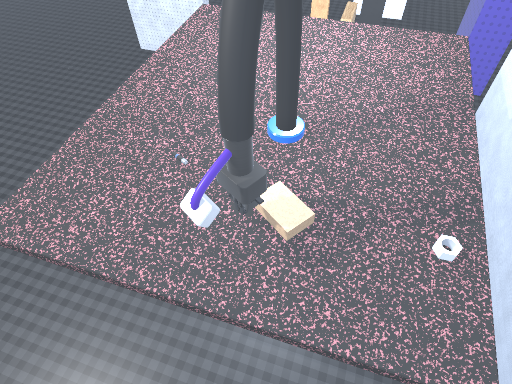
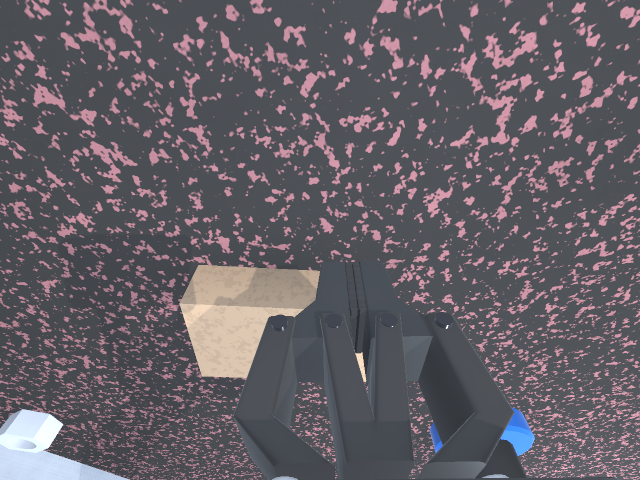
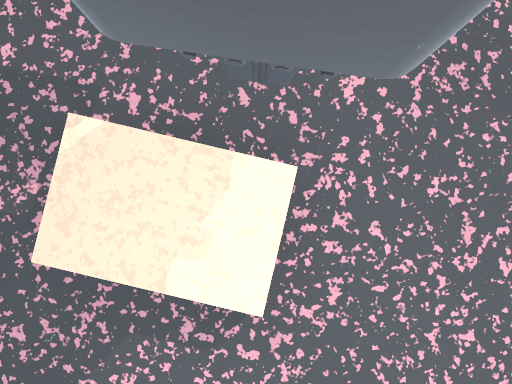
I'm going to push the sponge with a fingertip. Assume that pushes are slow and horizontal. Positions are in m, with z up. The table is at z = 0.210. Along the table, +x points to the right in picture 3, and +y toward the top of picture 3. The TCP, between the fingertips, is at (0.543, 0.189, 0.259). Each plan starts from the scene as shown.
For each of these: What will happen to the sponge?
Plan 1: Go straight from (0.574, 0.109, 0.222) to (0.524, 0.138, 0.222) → It slides, and turns counterclockwise by about 15° (seen from above).
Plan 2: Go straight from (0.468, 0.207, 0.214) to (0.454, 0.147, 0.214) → It slides, and turns counterclockwise by about 25° (seen from above).
